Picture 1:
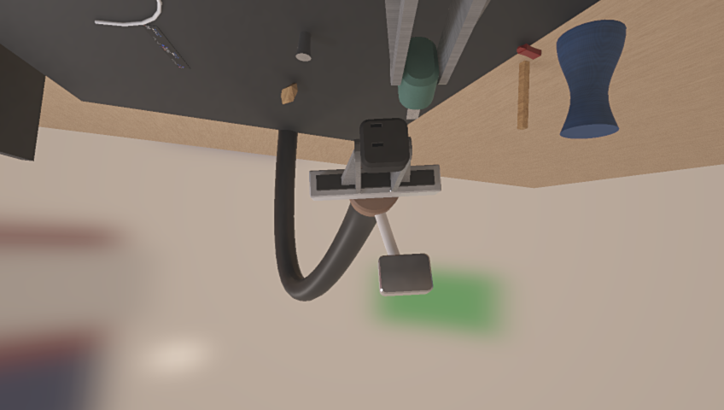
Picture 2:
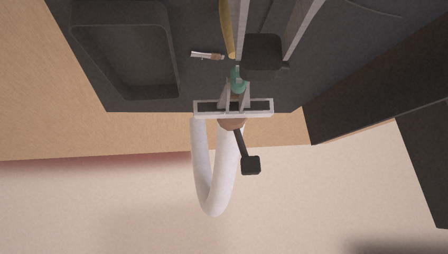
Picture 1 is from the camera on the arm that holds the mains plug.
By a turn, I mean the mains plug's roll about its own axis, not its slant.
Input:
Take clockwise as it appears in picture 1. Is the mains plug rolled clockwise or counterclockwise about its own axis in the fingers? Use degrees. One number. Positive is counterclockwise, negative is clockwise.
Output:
-0.2
